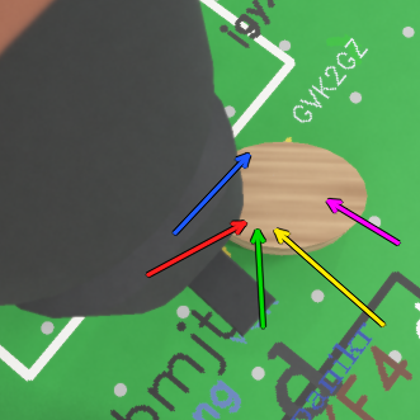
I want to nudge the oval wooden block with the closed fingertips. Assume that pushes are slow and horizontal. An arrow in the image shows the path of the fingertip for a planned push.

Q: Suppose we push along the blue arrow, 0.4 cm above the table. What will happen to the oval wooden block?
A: It slides, and turns clockwise by about 45° (seen from above).
